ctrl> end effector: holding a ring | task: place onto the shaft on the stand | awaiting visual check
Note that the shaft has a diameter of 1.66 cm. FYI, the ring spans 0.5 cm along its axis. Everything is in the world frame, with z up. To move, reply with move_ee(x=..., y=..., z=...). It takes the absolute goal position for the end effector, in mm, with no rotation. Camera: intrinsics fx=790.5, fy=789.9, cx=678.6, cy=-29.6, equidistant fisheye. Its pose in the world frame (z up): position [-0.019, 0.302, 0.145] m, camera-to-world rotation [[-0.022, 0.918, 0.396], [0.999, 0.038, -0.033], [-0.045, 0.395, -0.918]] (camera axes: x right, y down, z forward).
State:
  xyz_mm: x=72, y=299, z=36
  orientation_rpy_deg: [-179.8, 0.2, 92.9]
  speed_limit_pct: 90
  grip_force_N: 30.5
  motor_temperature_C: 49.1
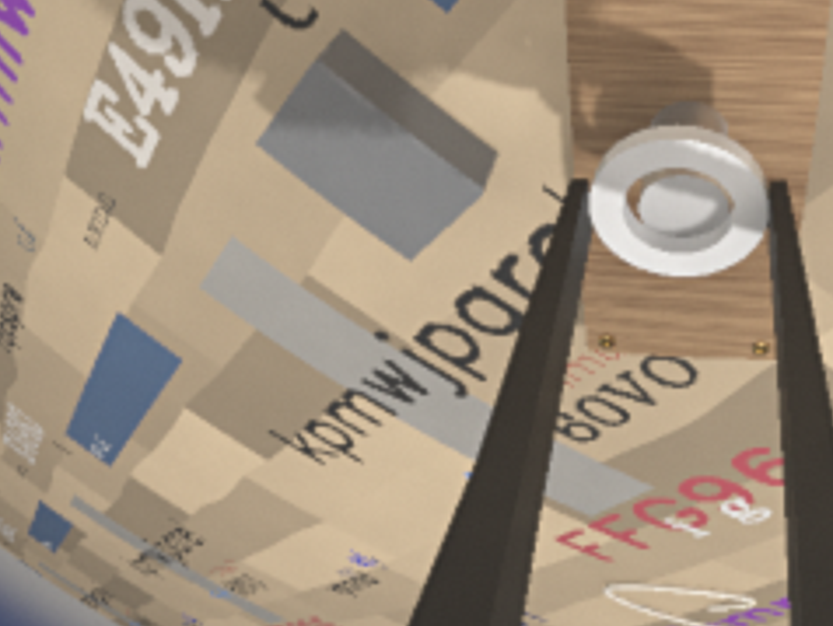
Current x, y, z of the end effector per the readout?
x=72, y=299, z=36

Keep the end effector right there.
move_ee(x=72, y=299, z=36)
